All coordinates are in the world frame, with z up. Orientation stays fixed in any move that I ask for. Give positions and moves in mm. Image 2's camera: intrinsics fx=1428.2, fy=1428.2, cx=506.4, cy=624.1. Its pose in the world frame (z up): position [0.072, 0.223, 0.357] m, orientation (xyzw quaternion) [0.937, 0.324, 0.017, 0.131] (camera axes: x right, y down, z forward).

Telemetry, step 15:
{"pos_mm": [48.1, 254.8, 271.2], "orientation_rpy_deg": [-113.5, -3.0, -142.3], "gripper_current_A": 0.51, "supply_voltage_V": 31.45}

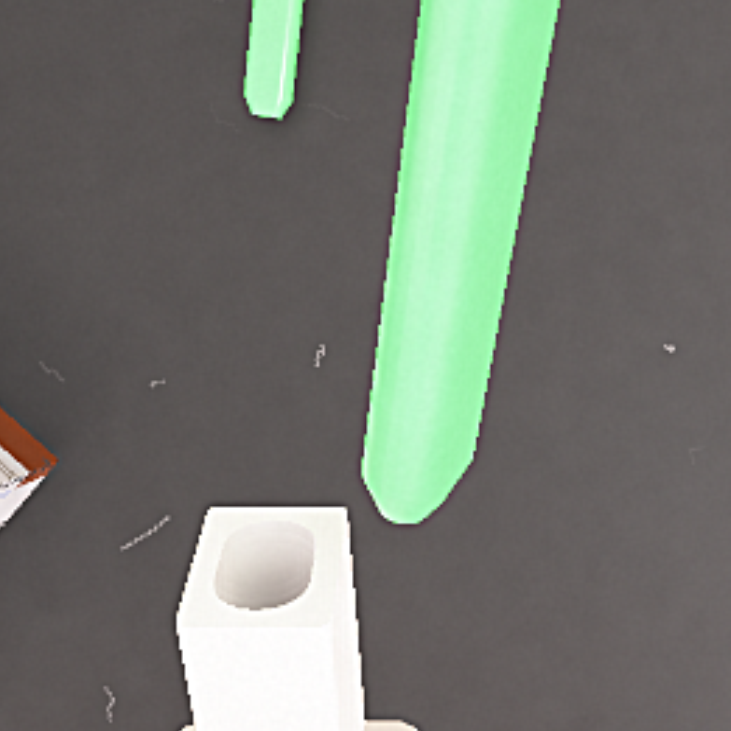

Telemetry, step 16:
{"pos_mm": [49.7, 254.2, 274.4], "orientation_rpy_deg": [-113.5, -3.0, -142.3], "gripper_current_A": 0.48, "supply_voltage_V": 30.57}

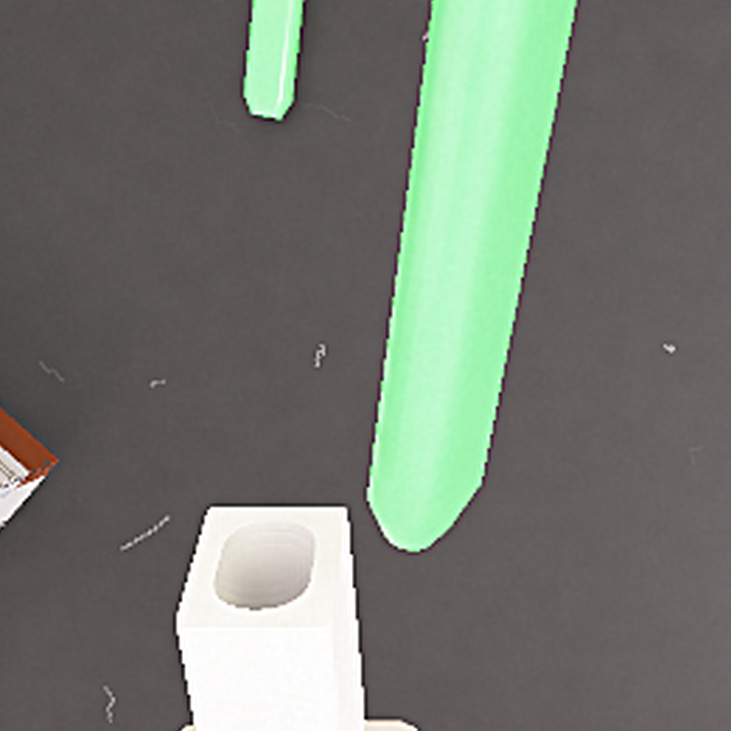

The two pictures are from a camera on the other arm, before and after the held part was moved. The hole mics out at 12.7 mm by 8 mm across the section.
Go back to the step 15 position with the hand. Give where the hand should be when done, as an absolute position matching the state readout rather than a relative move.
[48.1, 254.8, 271.2]
